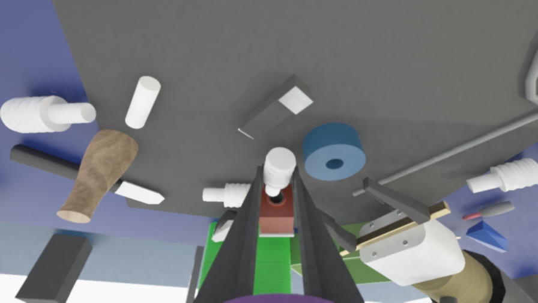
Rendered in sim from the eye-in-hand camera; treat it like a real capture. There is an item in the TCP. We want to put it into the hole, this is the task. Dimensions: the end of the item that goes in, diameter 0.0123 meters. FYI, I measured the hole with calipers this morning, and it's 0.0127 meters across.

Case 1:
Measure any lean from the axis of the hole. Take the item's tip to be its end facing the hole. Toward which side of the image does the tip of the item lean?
Left
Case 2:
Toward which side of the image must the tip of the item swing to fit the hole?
Right
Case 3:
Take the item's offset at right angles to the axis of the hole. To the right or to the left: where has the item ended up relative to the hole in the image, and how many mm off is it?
To the left, 4 mm
